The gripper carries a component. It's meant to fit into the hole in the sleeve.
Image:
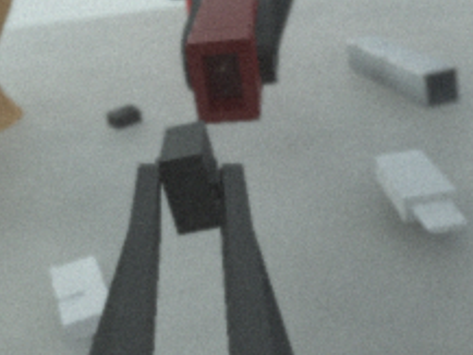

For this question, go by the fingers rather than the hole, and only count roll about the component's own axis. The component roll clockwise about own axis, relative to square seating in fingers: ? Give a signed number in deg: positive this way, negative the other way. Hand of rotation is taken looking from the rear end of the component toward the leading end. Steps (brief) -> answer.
Across its leading end, its midline runs from (175, 157) to (213, 150)
Square in the fingers, that would run from (174, 153) to (213, 154)
So it's rolled about 15° anticlockwise
Final answer: -15
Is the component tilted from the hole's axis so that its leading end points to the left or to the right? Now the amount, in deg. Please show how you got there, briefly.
Leading end at (194, 153)
10 mm back along its center line: (191, 177)
If it were straight, that would be at (187, 180)
The difference has a component of 3.1 px to the right
At about 4.96 px/mm, that's 3.1 / 4.96 = 0.6 mm
Its rear end leans asin(0.6 / 10) = 3° that way, so its leading end points to the left
Final answer: 3° left
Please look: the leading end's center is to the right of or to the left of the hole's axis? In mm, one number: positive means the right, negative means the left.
-2.9
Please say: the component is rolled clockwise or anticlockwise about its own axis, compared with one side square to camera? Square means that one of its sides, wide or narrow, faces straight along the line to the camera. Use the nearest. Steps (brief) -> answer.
Across its leading end, its midline runs from (175, 157) to (213, 150)
Square to the camera, that would run from (174, 151) to (213, 156)
So it's rolled about 21° anticlockwise
Final answer: Anticlockwise
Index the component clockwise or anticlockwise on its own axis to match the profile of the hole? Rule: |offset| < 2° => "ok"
Clockwise
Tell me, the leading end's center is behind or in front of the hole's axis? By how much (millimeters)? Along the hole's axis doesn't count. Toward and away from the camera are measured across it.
6.0 mm behind
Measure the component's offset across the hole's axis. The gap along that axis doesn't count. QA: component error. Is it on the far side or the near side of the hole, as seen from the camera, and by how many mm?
Far side, 6.0 mm
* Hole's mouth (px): (223, 82)
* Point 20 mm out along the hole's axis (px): (214, 123)
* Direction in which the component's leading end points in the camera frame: [0.07, -0.30, 0.95]
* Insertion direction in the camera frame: [0.15, -0.36, 0.92]
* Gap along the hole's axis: 24.5 mm
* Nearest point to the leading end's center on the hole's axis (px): (212, 133)
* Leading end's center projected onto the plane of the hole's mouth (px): (207, 101)
